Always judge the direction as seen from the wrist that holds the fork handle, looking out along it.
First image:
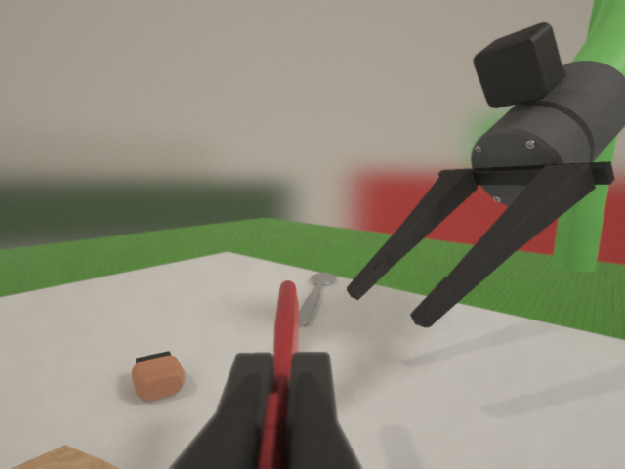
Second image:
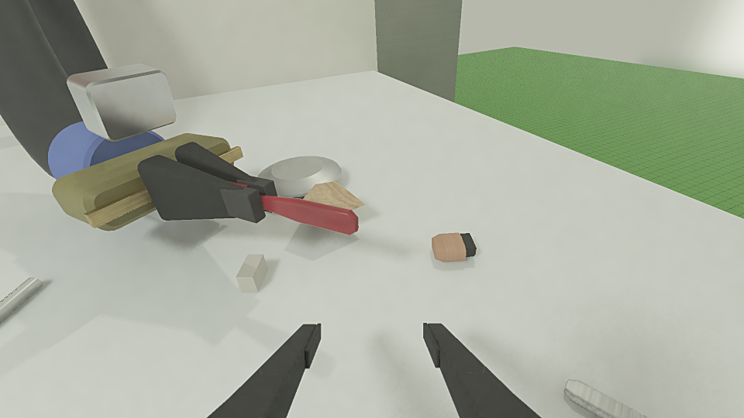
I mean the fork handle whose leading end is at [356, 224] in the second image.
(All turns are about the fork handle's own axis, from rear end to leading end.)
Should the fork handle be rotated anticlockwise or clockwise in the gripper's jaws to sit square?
clockwise

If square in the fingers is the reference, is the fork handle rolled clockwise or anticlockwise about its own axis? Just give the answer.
anticlockwise

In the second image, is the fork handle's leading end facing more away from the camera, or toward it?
toward
